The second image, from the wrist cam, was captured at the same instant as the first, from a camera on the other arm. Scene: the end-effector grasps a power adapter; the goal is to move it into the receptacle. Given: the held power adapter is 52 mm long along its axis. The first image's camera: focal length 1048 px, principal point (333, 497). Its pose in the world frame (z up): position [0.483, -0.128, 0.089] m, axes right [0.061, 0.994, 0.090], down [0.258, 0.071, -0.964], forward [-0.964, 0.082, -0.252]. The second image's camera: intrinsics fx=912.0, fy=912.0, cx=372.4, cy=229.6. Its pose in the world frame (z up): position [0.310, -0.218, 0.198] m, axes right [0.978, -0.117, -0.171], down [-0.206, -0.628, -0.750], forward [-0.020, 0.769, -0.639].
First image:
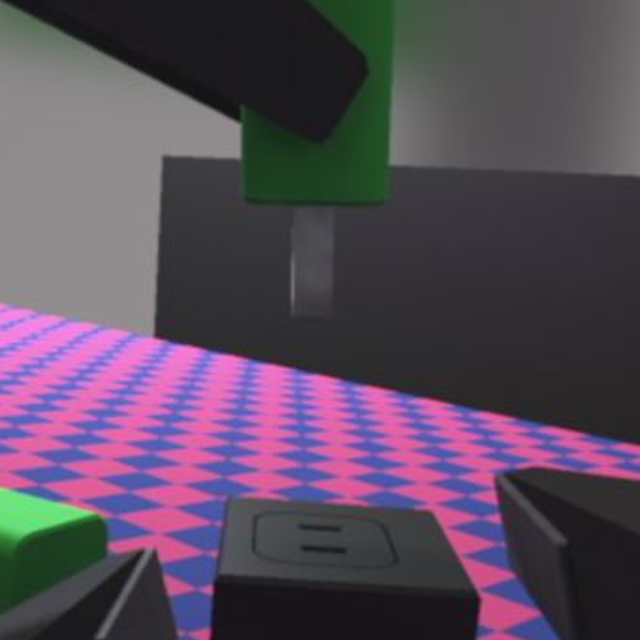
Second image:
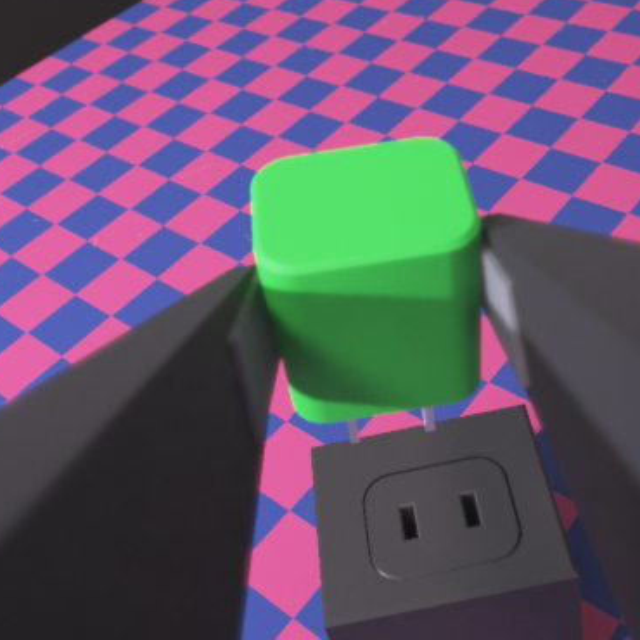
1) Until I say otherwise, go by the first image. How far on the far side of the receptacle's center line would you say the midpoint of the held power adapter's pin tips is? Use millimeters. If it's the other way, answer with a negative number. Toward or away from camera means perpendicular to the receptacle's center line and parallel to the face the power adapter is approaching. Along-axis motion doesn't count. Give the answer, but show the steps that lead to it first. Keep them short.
The first image: tip at (310, 311), receptacle at (322, 538)
The second image: tip at (390, 422), receptacle at (439, 515)
Let g be the gap along the axis, d the offset away from the first image's camera, and s the offset to the right in the first image
s ≈ -5.5 mm
In the first image it looks 38.0 mm out along the axis: 0.96 g + 0.29 d = 38.0
In the second image it looks -4.7 mm across the axis (right is positive): -1.0 d + 0.08 s = -4.7
Solving: g = 38.3 mm, d = 4.3 mm
So: 4.3
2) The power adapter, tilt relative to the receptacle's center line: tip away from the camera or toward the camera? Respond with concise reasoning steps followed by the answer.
If it were straight, the power adapter would be seen about 85° from end-on
It's seen about 81° from end-on
Its upper end leans 85 - 81 = 4° toward the camera, so its tip points away from the camera
So: away
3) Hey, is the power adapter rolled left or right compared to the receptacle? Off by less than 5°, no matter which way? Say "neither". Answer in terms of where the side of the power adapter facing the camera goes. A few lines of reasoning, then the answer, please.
Across its tip, its midline runs from (292, 311) to (329, 311)
Matched to the receptacle, that would run from (292, 311) to (329, 311)
So it's rolled about 0°
So: neither
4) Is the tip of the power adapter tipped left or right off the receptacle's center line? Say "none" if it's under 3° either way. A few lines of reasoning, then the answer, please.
Tip at (310, 311)
30 mm back along its center line: (313, 123)
If it were straight, that would be at (326, 125)
The difference has a component of 12.7 px left
At about 6.21 px/mm, that's 12.7 / 6.21 = 2.0 mm
Its upper end leans asin(2.0 / 30) = 4° that way, so its tip points right
So: right
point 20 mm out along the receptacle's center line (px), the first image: (333, 425)
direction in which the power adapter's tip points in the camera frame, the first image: [-0.02, 0.94, 0.33]
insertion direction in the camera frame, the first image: [-0.09, 0.96, 0.25]
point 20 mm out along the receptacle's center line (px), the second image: (426, 456)
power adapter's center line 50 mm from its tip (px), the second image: (362, 206)
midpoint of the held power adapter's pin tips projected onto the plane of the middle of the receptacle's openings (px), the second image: (421, 542)
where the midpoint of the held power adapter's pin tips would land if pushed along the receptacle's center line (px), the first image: (292, 528)
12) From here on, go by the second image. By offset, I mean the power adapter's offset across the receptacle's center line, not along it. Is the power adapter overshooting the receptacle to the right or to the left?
left
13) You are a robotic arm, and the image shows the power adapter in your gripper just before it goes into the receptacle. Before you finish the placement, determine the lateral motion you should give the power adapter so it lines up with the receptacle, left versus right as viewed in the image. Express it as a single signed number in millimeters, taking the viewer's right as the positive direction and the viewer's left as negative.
+4.8 mm
